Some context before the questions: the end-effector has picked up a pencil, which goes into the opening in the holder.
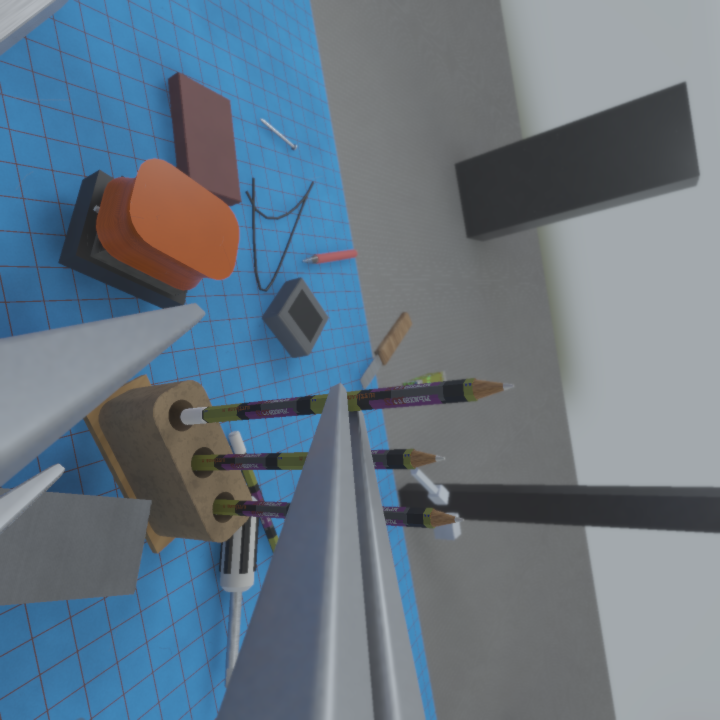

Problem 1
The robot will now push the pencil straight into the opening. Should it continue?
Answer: Yes. It's lined up and straight, so slide it straight in.
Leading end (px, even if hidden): (185,416)
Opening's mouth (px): (182,415)
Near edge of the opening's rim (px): (168,416)
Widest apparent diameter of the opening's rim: 32 px
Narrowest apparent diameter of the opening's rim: 27 px
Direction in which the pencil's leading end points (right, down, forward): [-0.83, 0.13, 0.54]
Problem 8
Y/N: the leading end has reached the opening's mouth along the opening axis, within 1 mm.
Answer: No
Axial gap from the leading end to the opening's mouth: 4 mm
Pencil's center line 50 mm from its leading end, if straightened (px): (267,409)
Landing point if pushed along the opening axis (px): (179,417)
